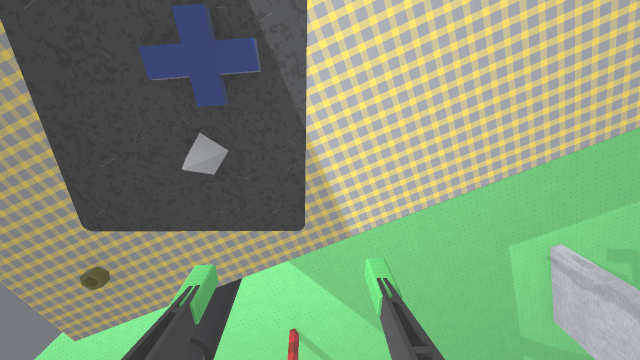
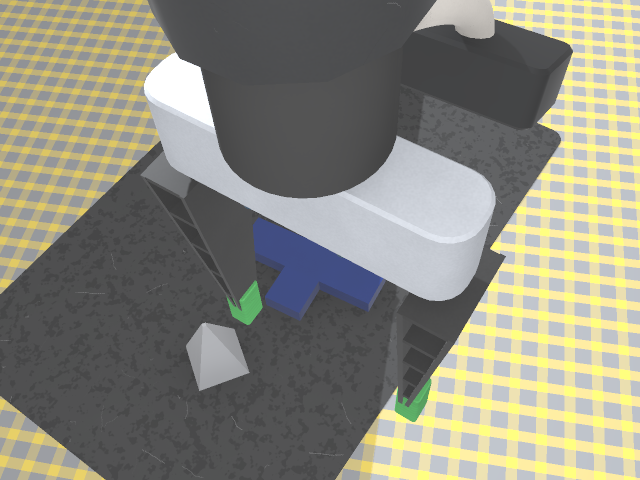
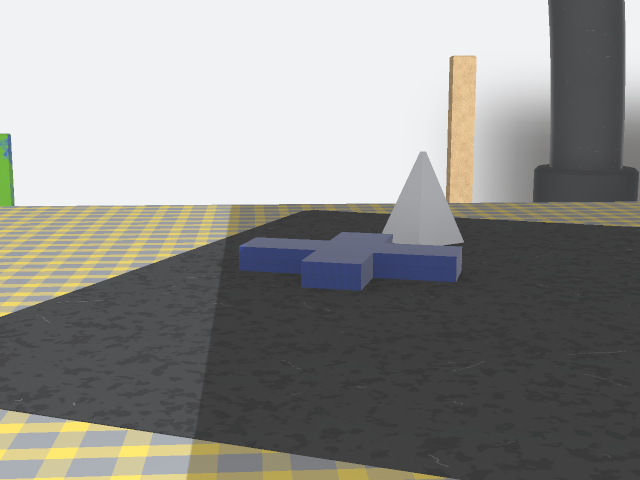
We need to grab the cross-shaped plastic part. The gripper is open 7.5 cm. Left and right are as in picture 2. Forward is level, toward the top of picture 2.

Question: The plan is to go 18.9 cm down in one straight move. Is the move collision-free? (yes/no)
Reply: no
